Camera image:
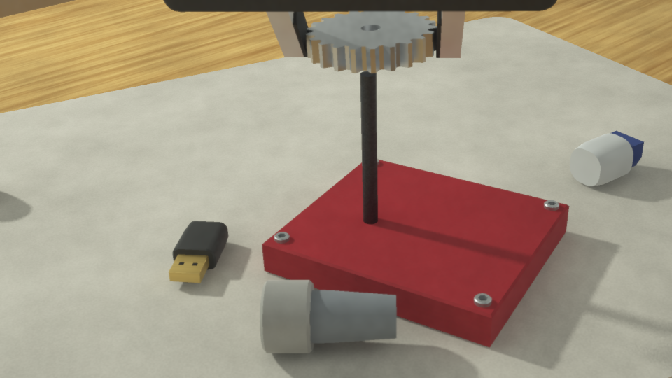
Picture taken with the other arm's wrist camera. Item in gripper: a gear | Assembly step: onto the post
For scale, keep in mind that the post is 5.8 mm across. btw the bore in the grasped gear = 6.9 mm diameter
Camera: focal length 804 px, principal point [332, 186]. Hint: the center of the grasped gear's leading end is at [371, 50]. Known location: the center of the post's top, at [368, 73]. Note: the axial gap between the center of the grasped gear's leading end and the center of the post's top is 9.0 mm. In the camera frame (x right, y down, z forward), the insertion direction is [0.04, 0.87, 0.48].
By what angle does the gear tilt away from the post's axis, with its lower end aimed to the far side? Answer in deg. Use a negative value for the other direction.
-1
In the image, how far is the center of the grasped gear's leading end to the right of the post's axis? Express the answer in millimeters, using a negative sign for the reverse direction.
1.4
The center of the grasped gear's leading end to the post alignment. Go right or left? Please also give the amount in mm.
left, 1.4 mm
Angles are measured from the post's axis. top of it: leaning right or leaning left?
left
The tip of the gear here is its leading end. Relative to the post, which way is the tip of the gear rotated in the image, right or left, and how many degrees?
Right, 2 degrees
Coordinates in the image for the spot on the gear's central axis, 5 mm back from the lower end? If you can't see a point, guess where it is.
[371, 36]
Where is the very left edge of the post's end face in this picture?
[360, 74]
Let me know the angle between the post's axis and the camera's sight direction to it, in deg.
69 degrees
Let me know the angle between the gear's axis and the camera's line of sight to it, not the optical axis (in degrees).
71 degrees
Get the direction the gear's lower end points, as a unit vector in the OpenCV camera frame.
[0.06, 0.88, 0.47]
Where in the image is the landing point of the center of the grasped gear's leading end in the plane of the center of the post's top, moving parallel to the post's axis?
[372, 75]
